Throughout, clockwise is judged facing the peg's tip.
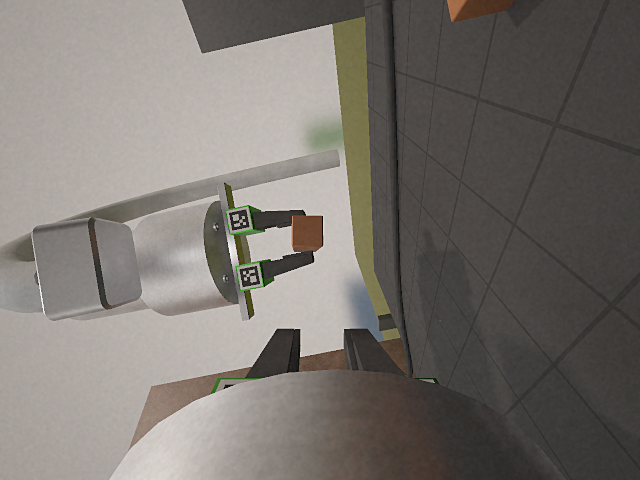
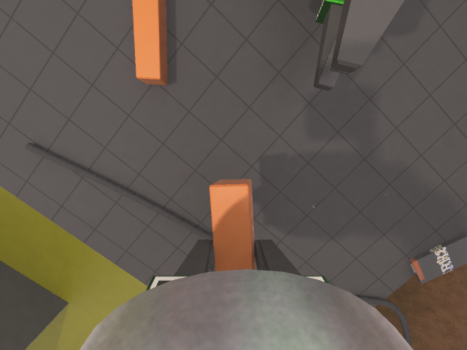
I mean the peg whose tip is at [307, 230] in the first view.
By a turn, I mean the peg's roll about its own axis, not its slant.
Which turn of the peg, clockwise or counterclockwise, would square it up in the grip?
Counterclockwise
